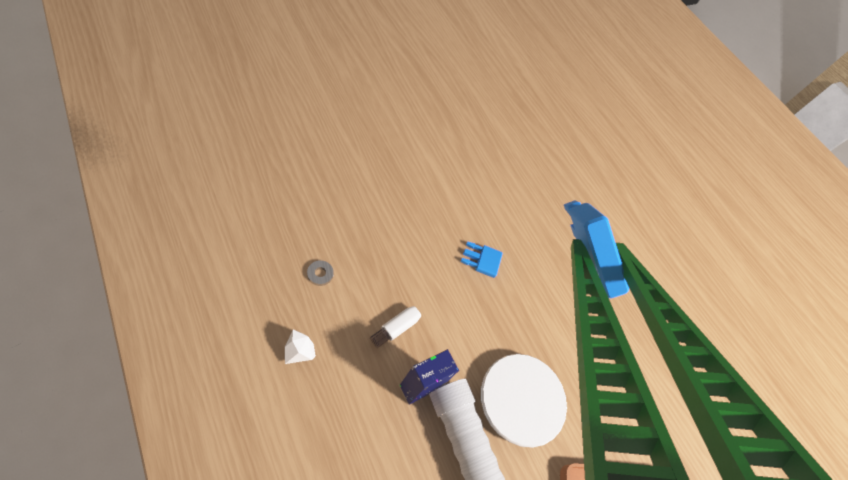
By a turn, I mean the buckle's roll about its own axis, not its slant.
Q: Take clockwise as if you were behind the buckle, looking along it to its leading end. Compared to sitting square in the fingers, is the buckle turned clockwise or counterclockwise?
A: Counterclockwise

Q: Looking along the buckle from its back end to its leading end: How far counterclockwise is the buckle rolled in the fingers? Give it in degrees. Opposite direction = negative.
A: 26
